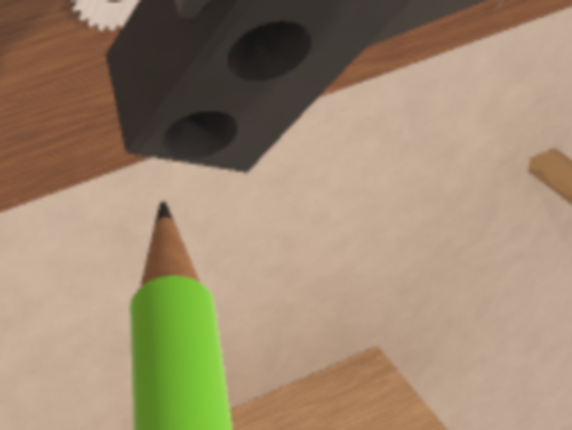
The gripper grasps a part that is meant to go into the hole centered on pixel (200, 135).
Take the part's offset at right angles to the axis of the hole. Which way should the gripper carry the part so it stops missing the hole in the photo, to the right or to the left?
It should carry it to the right.
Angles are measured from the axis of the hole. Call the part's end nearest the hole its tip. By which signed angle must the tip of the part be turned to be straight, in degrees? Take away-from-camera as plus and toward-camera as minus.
-20°
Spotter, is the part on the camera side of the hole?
No
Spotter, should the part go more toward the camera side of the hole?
Yes
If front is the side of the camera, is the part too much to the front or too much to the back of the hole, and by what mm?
Too much to the back, 8.0 mm.
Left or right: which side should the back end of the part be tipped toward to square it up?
Right
